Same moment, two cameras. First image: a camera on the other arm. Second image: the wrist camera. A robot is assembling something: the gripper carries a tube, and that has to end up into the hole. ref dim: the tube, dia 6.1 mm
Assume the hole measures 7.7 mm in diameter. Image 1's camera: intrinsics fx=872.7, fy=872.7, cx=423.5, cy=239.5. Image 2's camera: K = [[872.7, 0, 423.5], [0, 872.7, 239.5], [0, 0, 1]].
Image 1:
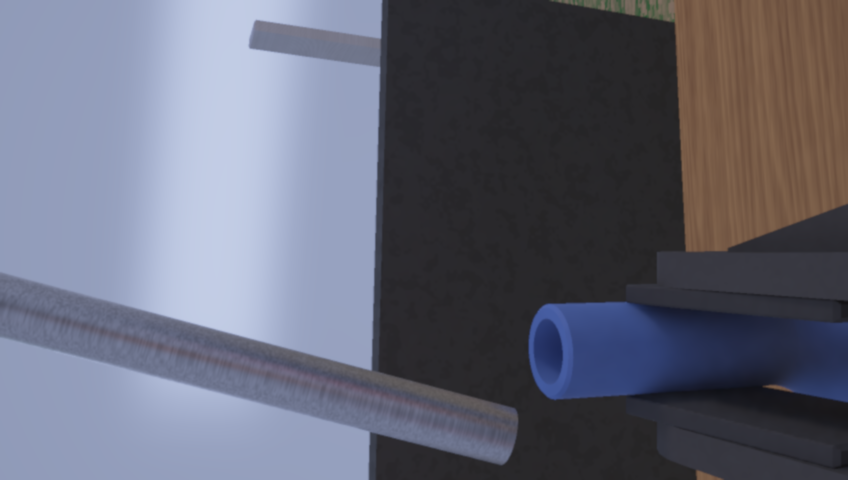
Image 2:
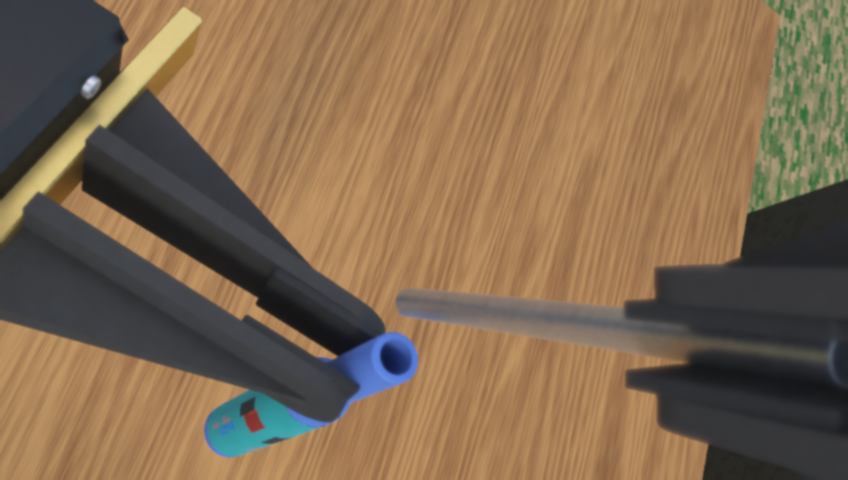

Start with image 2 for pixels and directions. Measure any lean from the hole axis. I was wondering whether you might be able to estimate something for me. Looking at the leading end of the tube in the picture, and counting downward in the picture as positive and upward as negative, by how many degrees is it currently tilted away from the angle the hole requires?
-15°
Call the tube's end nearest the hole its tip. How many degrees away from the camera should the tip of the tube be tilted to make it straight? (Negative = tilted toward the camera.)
-10°
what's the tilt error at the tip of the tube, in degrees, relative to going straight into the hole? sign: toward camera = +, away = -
-10°
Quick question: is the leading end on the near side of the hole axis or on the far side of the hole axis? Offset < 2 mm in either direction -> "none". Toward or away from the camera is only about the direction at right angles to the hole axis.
far side
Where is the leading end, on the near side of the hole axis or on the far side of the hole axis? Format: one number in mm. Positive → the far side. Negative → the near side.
4.0
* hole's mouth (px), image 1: (547, 351)
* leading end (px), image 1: (506, 436)
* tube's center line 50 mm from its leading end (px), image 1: (32, 313)
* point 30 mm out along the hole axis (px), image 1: (290, 362)
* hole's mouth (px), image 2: (396, 357)
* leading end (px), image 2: (409, 302)
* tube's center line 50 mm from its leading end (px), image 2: (551, 320)
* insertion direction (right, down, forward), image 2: [-0.49, 0.31, 0.81]
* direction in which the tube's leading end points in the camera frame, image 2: [-0.46, 0.01, 0.89]
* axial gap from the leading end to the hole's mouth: 7.6 mm
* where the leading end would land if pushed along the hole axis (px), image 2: (392, 311)
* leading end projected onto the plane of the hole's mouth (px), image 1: (570, 431)
